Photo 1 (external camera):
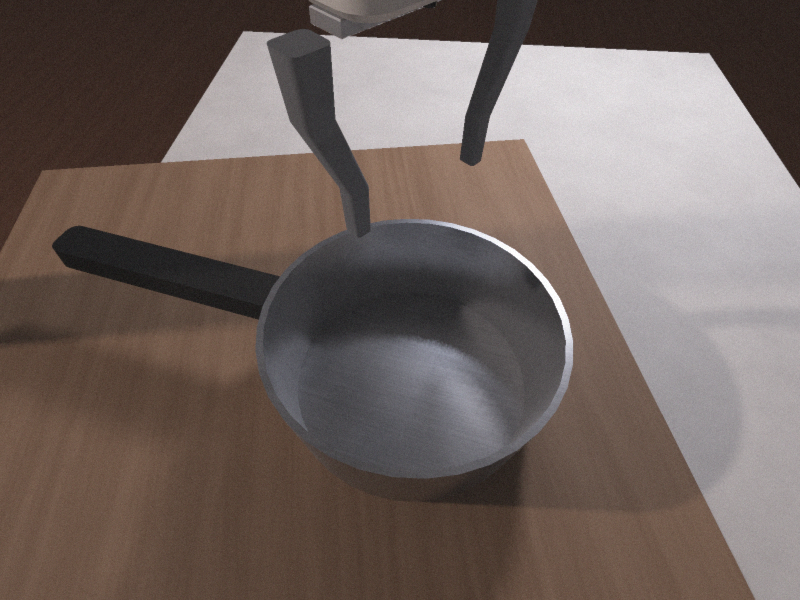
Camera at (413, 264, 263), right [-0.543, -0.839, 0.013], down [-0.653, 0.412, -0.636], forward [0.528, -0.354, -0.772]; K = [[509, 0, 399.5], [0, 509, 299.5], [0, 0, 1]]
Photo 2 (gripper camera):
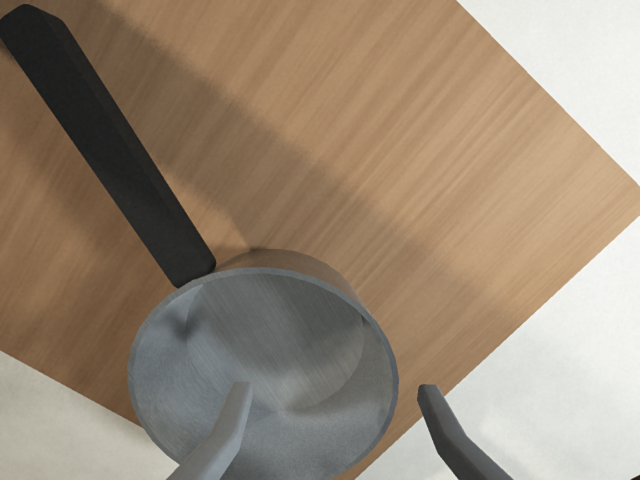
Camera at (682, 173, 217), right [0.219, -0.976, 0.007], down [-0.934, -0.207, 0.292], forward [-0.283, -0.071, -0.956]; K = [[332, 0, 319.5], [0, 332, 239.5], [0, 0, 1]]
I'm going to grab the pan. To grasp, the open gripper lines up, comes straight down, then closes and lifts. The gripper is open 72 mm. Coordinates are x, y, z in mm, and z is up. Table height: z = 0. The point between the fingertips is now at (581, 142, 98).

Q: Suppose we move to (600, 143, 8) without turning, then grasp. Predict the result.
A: It swings in the fingers, since they grip too far from its center of mass.

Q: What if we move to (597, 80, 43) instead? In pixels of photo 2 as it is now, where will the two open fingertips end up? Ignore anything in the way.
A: (377, 319) and (498, 321)

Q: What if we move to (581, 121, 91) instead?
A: (301, 388) and (458, 390)

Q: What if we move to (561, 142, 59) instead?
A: (259, 368) and (387, 370)

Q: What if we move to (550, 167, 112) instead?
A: (175, 465) and (349, 467)

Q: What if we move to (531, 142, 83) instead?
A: (242, 447) and (380, 449)

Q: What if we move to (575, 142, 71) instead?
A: (260, 360) and (399, 362)

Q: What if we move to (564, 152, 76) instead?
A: (236, 381) and (377, 383)
